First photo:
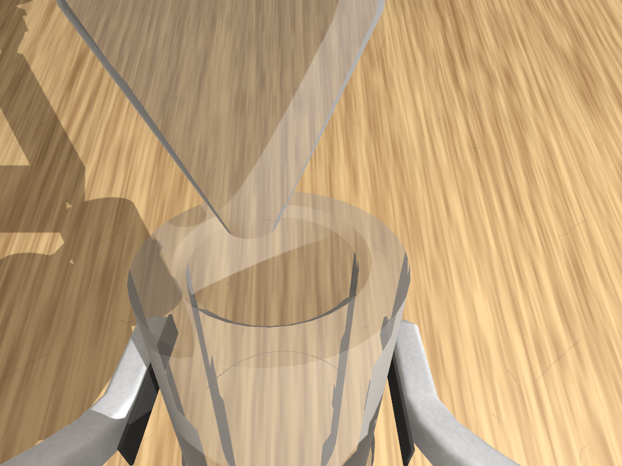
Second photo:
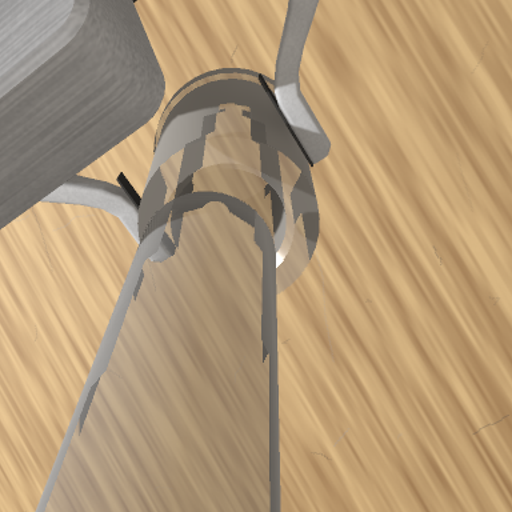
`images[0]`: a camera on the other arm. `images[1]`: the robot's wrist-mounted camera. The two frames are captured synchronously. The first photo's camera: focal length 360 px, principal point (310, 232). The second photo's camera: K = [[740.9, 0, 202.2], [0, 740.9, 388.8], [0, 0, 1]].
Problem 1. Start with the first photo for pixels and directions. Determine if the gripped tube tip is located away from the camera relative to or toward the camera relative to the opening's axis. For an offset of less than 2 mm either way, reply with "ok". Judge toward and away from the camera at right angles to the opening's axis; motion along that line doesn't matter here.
toward

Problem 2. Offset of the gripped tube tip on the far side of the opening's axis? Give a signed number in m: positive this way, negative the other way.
-0.0081

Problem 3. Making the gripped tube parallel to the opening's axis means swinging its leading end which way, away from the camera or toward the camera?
toward

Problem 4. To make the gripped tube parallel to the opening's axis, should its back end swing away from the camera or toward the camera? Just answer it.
away
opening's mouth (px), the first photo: (273, 252)
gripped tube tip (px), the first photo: (251, 223)
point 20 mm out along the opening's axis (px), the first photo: (269, 140)
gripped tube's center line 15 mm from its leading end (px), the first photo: (241, 114)
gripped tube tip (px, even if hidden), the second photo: (215, 215)
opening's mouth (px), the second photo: (228, 228)
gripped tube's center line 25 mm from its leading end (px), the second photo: (207, 256)
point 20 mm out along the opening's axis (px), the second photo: (226, 263)
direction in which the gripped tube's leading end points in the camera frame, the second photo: [0.07, -0.54, 0.84]
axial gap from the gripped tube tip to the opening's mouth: 0.0112 m
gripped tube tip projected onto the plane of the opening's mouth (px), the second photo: (216, 198)
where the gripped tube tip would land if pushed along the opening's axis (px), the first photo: (256, 284)
